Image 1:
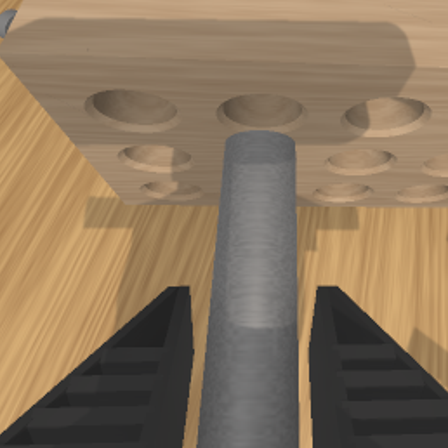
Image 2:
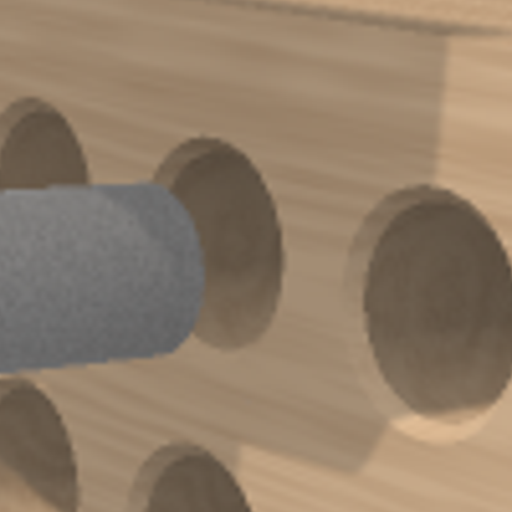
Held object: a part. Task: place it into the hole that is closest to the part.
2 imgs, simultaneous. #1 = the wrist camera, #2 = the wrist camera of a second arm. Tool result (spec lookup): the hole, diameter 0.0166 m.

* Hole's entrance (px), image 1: (262,116)
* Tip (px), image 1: (260,145)
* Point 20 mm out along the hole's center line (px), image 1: (258,218)
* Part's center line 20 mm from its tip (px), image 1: (256,256)
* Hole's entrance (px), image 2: (208,251)
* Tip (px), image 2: (150,269)
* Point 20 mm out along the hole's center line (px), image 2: (6,269)
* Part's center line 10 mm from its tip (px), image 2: (48,278)
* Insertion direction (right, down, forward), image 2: [0.80, -0.04, 0.60]
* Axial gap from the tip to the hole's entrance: 6 mm
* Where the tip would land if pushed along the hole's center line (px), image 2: (206,264)
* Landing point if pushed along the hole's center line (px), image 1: (261,118)
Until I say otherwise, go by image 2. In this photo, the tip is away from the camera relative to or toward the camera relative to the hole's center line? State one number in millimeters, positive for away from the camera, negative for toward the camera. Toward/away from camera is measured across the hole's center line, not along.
0
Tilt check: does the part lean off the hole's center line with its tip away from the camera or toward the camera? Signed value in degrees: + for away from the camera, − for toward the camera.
0
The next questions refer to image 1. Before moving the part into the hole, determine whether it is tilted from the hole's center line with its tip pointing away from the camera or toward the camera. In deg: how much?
0 degrees
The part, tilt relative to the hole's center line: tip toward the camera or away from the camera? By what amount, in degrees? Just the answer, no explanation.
0 degrees
